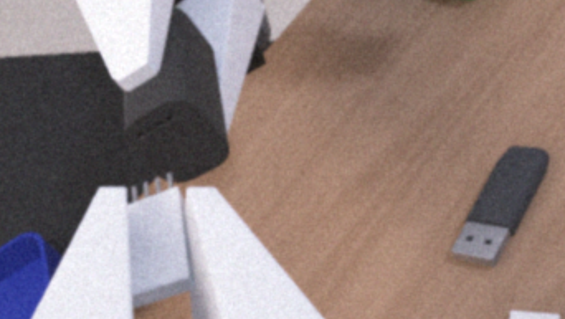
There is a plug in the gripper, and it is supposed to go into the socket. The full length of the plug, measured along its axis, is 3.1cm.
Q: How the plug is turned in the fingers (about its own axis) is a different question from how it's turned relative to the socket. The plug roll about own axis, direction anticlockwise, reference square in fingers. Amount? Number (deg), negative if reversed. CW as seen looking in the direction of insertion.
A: 25

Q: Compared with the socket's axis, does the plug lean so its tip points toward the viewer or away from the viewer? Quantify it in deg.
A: 9 degrees away

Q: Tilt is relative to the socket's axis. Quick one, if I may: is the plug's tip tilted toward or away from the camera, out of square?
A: Away

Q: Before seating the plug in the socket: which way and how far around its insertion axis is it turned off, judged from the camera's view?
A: clockwise 12°

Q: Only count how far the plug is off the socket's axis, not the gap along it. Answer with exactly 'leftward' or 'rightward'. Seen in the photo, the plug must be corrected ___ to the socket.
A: rightward

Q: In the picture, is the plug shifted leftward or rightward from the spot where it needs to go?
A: It's shifted leftward.

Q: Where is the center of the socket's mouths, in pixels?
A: [155, 126]

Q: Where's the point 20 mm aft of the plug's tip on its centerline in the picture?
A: [157, 247]

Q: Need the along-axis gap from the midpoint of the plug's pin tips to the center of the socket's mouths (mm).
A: 16

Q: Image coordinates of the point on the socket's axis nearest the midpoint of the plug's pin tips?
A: [157, 179]

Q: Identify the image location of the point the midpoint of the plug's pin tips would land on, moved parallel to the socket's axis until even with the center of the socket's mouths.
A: [149, 128]
